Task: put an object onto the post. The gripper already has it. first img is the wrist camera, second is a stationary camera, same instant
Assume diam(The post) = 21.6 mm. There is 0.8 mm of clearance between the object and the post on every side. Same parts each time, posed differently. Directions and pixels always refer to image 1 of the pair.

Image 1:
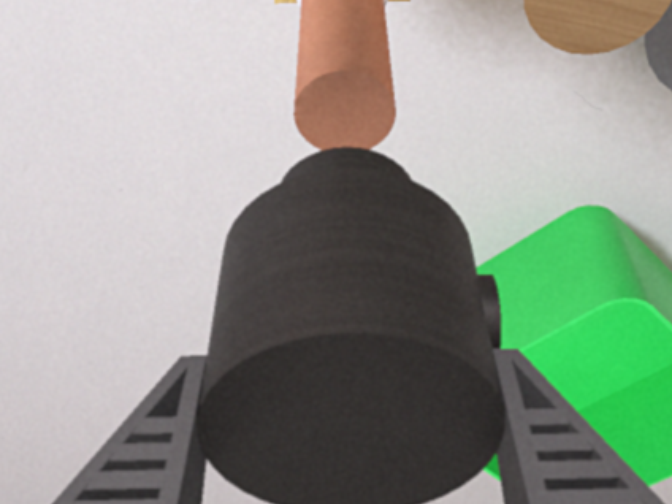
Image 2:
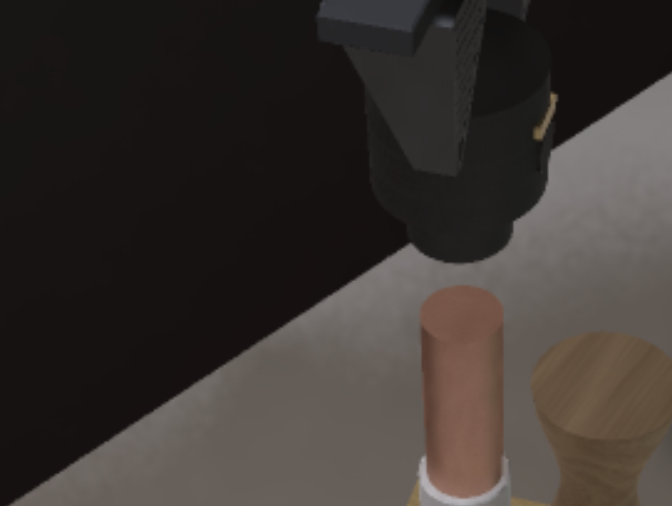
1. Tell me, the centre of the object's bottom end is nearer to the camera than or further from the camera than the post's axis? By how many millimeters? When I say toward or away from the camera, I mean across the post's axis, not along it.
0.0 mm
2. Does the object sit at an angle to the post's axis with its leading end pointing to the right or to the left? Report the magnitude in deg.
0°
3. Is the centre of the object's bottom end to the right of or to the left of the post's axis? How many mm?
0.0 mm
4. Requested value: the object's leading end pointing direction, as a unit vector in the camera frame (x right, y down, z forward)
[-0.02, -0.58, 0.81]

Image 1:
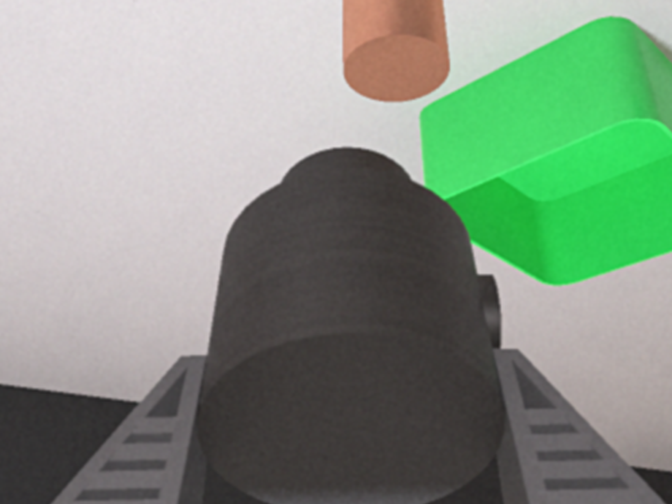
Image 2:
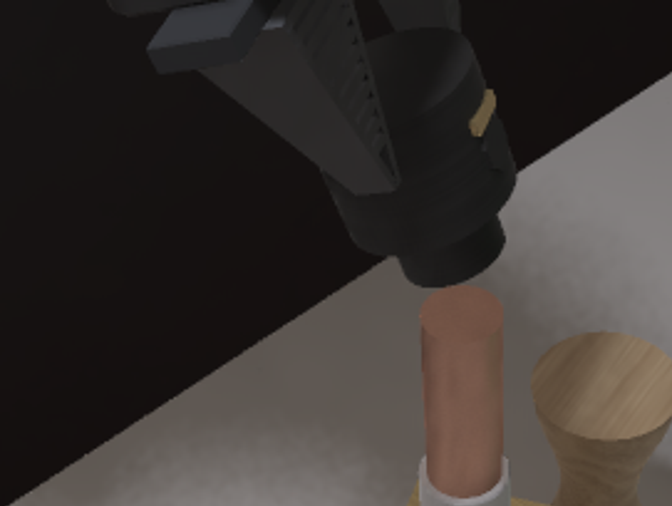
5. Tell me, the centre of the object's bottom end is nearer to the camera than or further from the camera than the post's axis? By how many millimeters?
1.4 mm further
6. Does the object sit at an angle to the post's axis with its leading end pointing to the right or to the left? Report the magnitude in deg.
1° left
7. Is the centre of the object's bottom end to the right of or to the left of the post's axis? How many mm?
10.4 mm left
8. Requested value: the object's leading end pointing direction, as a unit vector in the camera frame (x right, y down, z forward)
[-0.02, -0.58, 0.81]

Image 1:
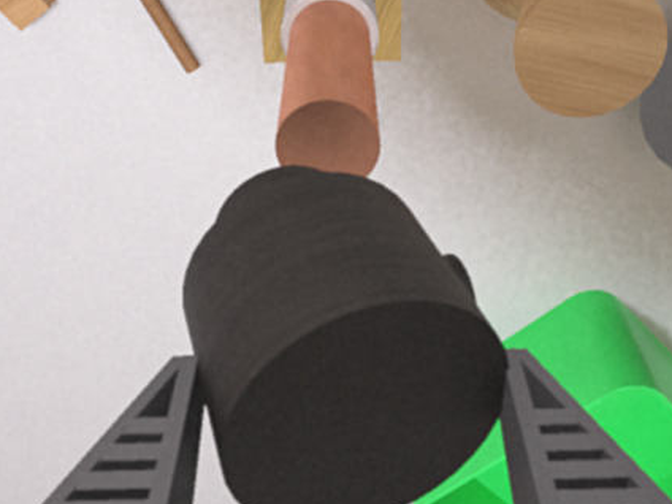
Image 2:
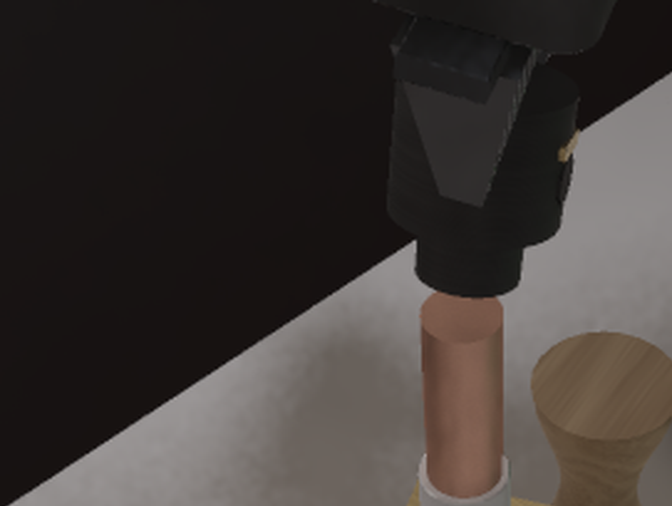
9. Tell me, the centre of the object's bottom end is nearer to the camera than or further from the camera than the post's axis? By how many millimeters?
4.9 mm further
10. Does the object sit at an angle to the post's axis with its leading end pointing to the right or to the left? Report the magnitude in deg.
18° left
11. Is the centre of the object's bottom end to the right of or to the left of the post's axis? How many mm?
7.8 mm left
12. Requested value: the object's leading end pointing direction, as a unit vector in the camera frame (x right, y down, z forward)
[-0.32, -0.46, 0.83]

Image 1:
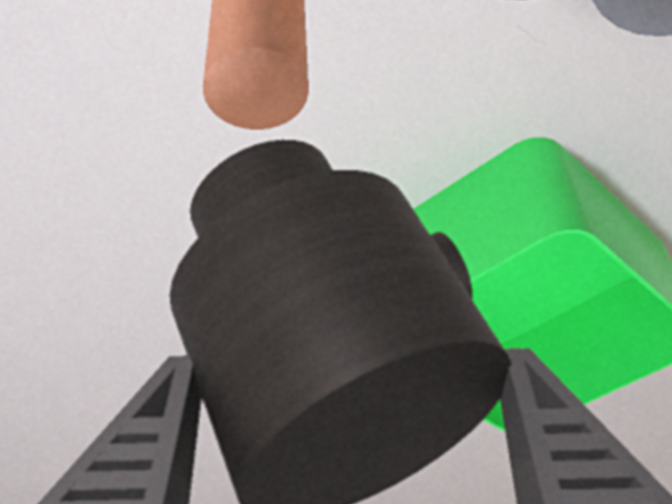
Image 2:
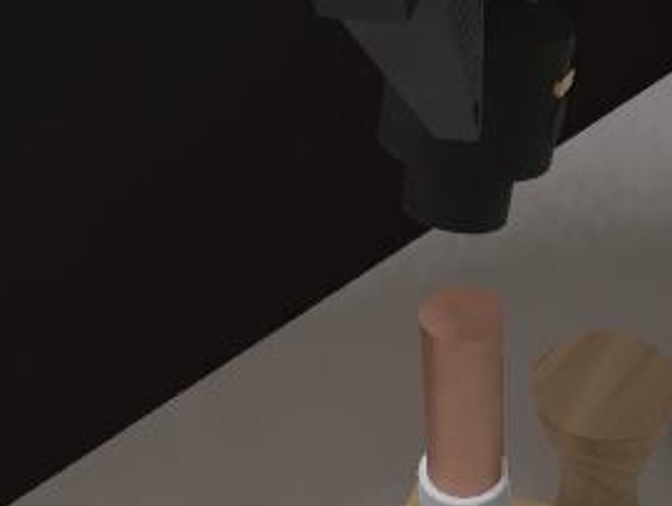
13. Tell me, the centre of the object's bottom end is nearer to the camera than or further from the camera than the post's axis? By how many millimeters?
2.1 mm nearer
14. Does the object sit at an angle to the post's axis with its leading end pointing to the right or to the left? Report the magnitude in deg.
21° left
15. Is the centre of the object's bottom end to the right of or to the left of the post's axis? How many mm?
1.4 mm right
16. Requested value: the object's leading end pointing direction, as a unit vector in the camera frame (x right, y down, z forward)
[-0.42, -0.65, 0.63]
